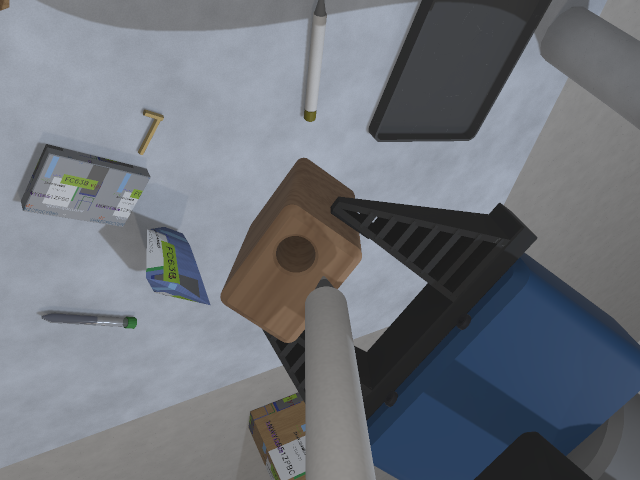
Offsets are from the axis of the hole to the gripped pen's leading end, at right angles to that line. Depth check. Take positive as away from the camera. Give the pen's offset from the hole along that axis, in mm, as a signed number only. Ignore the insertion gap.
+4.6
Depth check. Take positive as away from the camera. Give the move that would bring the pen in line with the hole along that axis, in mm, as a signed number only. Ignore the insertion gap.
-4.6
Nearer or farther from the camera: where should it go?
nearer
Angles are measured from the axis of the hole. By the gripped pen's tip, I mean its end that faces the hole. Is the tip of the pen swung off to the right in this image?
No.
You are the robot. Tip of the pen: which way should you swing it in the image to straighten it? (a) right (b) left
a
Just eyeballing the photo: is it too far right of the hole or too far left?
It's too far right.
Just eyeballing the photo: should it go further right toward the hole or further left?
It should go further left.
